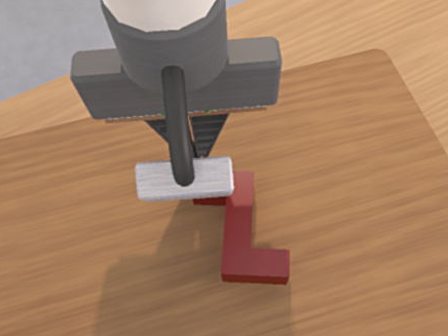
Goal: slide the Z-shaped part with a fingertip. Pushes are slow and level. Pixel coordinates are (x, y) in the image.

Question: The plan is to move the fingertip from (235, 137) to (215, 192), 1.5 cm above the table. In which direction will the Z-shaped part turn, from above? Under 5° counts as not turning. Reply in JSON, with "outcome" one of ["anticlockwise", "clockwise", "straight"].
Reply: {"outcome": "anticlockwise"}
